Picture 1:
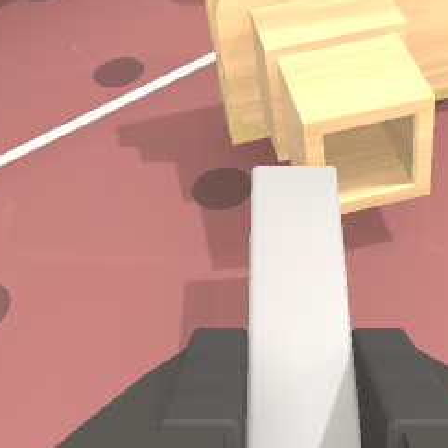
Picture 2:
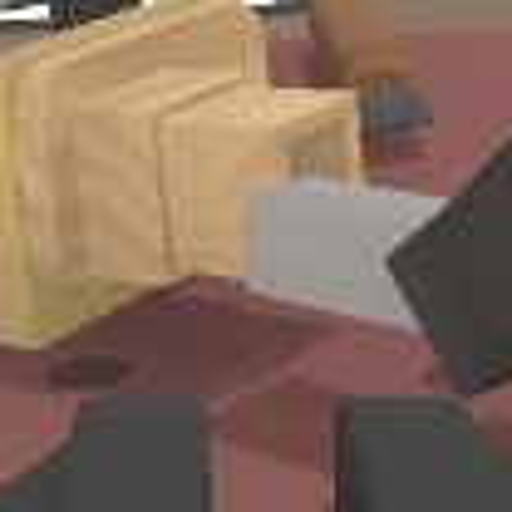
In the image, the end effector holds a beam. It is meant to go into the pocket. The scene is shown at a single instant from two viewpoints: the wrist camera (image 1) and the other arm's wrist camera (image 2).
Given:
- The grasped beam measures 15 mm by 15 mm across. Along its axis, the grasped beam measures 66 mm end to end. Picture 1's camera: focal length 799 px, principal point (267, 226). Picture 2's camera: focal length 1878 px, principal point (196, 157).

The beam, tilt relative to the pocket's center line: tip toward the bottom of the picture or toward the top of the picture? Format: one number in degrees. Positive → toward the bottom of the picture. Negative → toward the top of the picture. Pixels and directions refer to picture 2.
-4
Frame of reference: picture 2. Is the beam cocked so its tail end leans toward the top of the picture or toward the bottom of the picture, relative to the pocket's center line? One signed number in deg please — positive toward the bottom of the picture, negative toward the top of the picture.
4
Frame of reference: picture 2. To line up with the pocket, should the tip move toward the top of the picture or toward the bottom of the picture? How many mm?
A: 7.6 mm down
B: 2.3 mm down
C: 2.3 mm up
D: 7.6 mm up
D
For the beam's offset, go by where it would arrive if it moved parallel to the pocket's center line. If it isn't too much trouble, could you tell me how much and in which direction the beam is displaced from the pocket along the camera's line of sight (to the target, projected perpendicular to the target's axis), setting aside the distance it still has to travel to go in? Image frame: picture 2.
13.4 mm toward the camera
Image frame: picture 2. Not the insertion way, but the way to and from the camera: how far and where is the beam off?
13.4 mm too close to the camera
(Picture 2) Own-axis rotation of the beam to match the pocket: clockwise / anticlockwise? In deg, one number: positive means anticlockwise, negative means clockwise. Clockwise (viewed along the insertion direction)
6
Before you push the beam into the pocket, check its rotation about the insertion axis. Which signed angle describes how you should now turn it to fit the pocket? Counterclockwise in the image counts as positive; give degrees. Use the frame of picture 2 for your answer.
+6°
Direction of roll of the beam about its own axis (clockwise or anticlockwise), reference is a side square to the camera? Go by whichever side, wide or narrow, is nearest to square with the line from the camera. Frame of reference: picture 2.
Anticlockwise
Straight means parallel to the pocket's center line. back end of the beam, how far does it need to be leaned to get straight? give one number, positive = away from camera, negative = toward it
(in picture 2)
+11°
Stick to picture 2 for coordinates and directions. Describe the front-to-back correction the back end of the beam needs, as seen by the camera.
Leaning away from the camera
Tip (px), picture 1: (293, 197)
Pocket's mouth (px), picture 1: (370, 161)
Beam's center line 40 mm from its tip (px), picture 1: (299, 385)
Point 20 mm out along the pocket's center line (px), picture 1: (406, 238)
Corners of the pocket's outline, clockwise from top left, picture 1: (324, 136), (415, 116), (412, 184), (328, 203)
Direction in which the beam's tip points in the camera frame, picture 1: [0.00, -0.72, 0.70]
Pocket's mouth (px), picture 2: (323, 186)
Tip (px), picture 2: (282, 233)
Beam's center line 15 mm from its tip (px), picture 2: (359, 249)
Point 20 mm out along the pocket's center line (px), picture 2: (441, 196)
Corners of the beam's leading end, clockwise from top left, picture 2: (244, 191), (317, 175), (318, 274), (247, 293)
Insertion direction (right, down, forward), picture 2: [-0.82, -0.06, 0.57]
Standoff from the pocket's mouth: 1.8 mm
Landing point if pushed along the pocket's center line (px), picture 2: (272, 232)
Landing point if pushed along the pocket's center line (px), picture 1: (291, 190)
